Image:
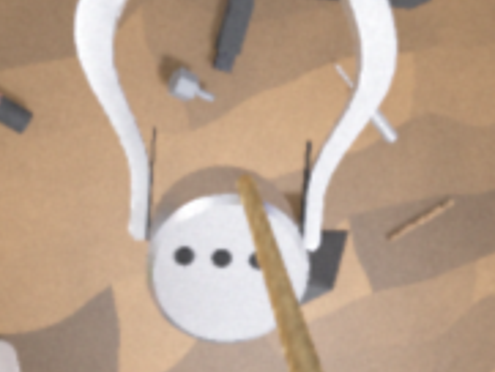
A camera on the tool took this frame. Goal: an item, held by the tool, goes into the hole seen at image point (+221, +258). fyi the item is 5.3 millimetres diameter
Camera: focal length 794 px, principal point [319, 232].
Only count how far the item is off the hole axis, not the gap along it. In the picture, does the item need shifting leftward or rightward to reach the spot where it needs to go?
It needs shifting leftward.
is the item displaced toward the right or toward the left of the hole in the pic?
toward the right
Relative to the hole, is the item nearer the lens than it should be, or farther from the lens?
Nearer
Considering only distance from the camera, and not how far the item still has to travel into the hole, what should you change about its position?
Move it farther from the camera
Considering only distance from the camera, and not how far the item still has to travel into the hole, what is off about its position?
It is too close to the camera
